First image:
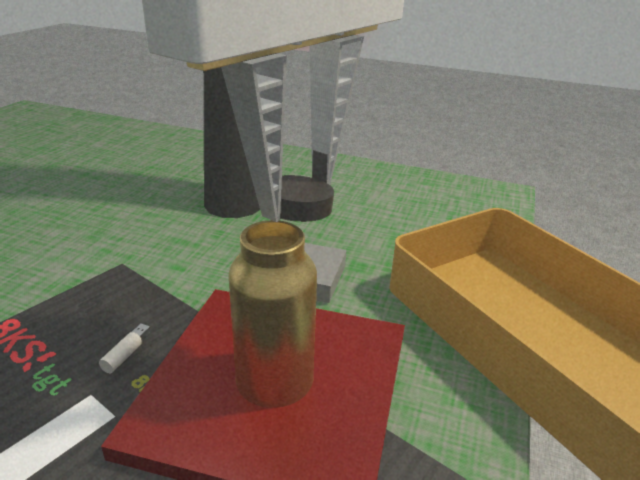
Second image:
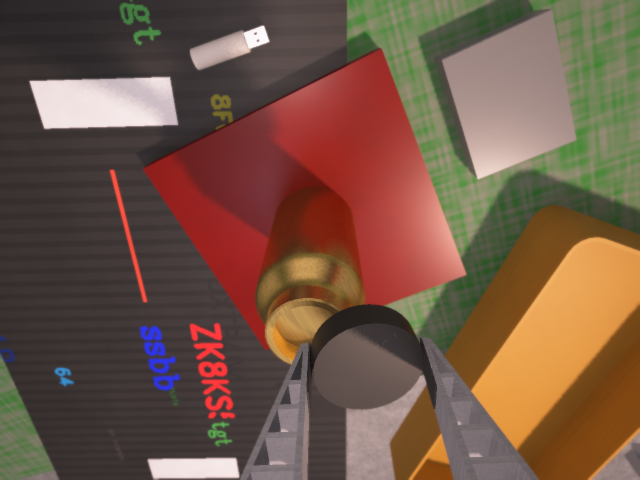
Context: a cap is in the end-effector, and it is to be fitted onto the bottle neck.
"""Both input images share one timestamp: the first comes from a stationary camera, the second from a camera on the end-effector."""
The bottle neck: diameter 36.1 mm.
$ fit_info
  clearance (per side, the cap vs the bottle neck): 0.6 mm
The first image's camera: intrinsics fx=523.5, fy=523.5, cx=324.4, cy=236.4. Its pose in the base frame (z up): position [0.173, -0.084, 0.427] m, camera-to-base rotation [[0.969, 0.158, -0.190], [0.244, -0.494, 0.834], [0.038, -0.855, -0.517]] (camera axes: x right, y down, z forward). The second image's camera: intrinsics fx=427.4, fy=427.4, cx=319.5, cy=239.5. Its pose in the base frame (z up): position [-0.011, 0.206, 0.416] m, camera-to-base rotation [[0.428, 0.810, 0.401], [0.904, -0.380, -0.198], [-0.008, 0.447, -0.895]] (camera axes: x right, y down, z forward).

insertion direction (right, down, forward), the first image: [-0.04, 0.85, 0.52]
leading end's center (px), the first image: (296, 206)
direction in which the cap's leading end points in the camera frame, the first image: [-0.11, 0.89, 0.44]
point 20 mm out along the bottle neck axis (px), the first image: (272, 203)
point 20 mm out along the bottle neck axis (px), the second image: (306, 370)
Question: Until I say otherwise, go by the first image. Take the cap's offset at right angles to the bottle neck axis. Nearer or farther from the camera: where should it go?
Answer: nearer
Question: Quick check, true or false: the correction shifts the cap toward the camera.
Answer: True
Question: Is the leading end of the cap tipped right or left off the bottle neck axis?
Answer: left
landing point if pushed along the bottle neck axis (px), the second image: (360, 332)
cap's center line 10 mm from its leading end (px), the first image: (298, 190)
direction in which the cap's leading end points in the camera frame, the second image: [-0.11, -0.44, 0.89]
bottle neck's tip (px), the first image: (272, 235)
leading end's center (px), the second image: (362, 347)
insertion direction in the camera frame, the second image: [0.01, -0.45, 0.89]
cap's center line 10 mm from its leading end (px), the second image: (368, 365)
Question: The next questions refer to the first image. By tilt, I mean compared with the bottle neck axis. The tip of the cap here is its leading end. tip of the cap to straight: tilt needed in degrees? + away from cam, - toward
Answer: +5°
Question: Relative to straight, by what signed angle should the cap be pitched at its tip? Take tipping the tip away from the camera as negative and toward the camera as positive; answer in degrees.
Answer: -5°
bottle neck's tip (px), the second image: (308, 335)
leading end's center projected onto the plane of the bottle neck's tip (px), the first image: (296, 220)
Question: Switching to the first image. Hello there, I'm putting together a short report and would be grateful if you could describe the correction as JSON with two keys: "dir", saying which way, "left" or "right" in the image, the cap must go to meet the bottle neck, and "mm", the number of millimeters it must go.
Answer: {"dir": "left", "mm": 13.6}
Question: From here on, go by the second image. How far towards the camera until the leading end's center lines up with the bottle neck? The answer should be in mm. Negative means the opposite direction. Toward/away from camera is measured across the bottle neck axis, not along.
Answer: -0.7
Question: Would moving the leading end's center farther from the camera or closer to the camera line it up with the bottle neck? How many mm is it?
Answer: farther, 0.7 mm
